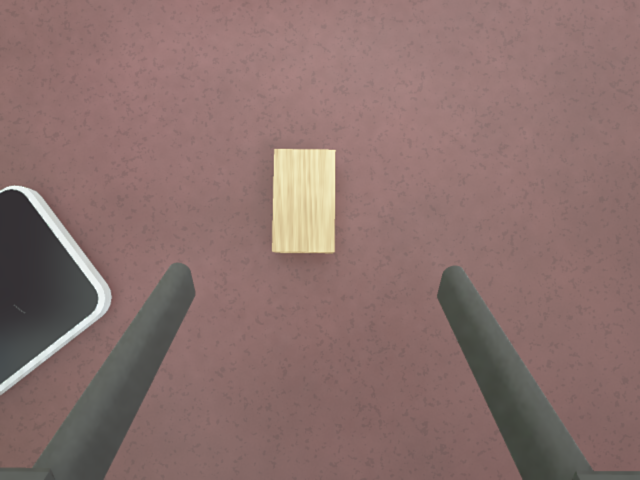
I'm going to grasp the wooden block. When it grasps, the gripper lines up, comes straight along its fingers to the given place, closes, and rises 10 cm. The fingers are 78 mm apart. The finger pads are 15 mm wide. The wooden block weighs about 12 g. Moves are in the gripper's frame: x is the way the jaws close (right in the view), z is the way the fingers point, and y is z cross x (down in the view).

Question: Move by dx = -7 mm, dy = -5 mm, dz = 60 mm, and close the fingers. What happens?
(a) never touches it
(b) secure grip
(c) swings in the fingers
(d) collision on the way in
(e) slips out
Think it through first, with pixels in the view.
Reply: Open fingertips: [219, 192] and [385, 194]
Their height above the table: 12 mm
Way in: clear.
The fingers overlap it by 9 mm from their tips.
Width at the pads: 27 mm
Once gripped, the pads press on it head-on.
Weight: about 12 g
Center of mass: [304, 202]
The pads can hold that.
Answer: b
